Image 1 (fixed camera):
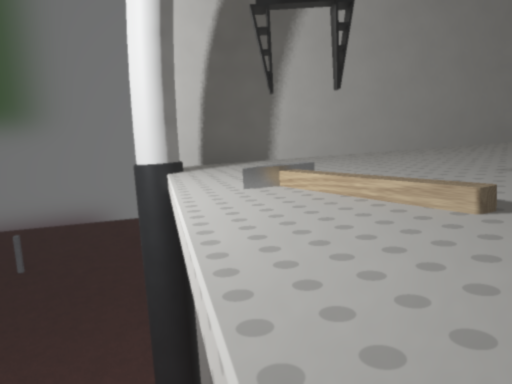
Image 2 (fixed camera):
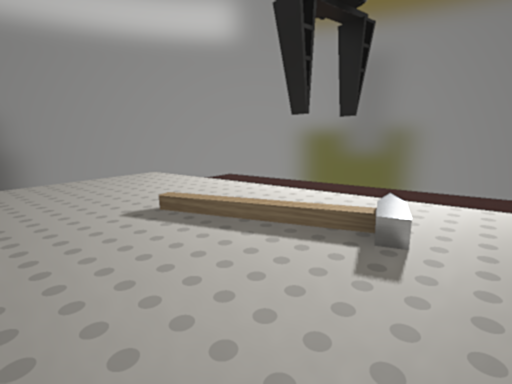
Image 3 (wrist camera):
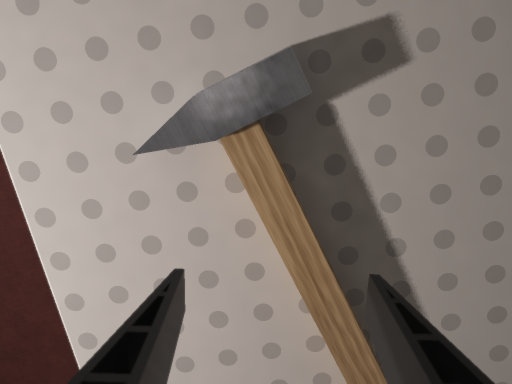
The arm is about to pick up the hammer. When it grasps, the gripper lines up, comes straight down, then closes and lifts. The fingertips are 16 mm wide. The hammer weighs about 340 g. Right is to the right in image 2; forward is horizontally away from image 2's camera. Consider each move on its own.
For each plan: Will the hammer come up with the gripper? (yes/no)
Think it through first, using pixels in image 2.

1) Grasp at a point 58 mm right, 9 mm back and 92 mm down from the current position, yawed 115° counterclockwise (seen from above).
Open fingertips: (352, 213) and (428, 220)
Their height above the table: 7 mm
Way in: clear.
The fingers overlap it by 16 mm from their tips.
Width at the pads: 23 mm
Once gripped, the pads press on it head-on.
Weight: about 340 g
Center of mass: (366, 217), 30 mm horizontally from the middle of where it's gripped
The pads can hold that.
Answer: yes

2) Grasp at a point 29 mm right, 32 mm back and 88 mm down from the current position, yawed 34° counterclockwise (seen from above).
Open fingertips: (369, 233) and (364, 211)
Their height above the table: 11 mm
Way in: clear.
The fingers overlap it by 12 mm from their tips.
Width at the pads: 51 mm
Once gripped, the pads press on it about 5° from head-on.
Weight: about 340 g
Center of mass: (366, 217), 11 mm horizontally from the middle of where it's gripped
The pads can hold that.
Answer: yes

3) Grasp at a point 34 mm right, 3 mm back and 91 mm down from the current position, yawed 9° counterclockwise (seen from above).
Open fingertips: (345, 222) and (372, 208)
Their height above the table: 8 mm
Way in: clear.
The fingers overlap it by 9 mm from their tips.
Width at the pads: 22 mm
Once gripped, the pads press on it head-on.
Weight: about 340 g
Center of mass: (366, 217), 12 mm horizontally from the middle of where it's gripped
The pads can hold that.
Answer: yes

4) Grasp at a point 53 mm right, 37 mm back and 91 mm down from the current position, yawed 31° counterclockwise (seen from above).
Open fingertips: (403, 238) and (394, 215)
Their height above the table: 8 mm
Way in: a finger hits the hammer at (399, 199).
Answer: no

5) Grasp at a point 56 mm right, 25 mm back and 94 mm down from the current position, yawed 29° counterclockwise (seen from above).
Open fingertips: (397, 236) and (393, 214)
Their height above the table: 5 mm
Way in: a finger hits the hammer at (387, 214).
Answer: no
